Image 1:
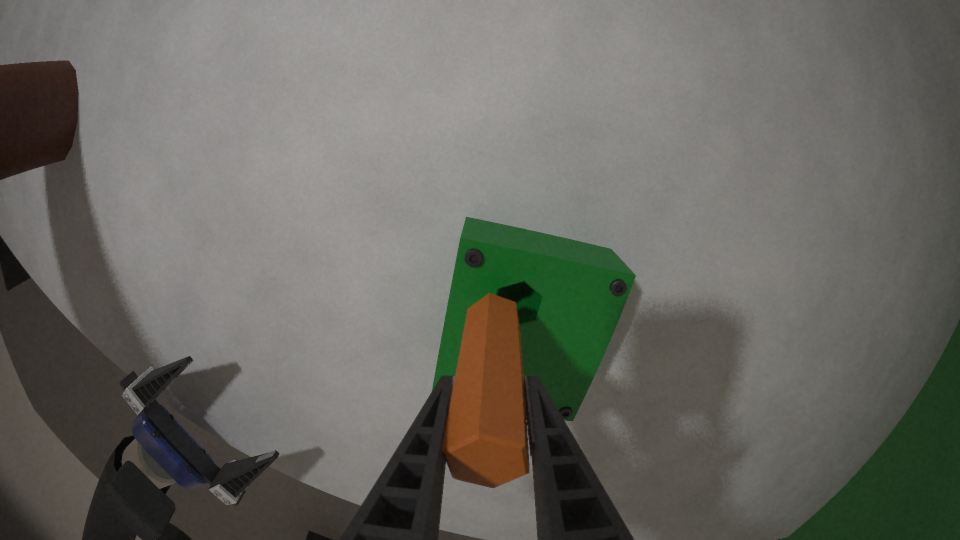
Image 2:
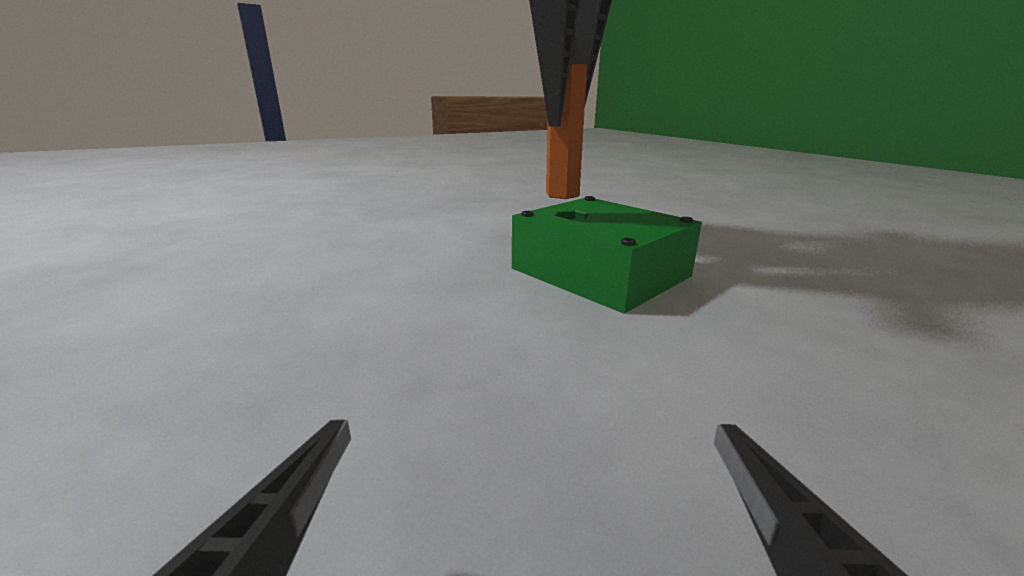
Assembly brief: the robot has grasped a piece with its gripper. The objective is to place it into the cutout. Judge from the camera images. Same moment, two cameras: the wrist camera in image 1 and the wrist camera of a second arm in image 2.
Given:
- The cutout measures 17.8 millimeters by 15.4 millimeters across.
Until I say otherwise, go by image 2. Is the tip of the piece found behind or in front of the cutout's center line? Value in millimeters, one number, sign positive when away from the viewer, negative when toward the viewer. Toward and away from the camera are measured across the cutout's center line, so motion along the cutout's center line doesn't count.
-6.5
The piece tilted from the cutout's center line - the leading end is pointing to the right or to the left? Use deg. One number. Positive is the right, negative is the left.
1
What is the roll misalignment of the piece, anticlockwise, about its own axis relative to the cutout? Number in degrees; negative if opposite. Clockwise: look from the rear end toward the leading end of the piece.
22
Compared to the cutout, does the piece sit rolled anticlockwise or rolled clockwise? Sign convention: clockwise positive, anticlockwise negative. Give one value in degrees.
-22
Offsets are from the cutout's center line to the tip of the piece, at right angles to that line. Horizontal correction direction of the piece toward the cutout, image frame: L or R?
R
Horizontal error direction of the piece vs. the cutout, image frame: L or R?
L
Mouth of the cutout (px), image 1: (517, 305)
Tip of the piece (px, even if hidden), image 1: (494, 316)
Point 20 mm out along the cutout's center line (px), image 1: (522, 336)
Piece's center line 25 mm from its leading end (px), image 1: (491, 364)
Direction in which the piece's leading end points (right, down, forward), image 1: [0.06, -0.37, 0.93]
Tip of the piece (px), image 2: (562, 195)
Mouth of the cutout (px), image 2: (572, 214)
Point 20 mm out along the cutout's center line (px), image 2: (574, 174)
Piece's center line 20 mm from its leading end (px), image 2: (564, 152)
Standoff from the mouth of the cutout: 11.1 mm
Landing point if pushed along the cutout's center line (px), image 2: (561, 217)
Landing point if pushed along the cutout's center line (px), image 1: (493, 300)
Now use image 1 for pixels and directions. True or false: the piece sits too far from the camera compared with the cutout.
False
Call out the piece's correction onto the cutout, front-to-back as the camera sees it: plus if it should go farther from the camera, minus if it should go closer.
+2.6 mm
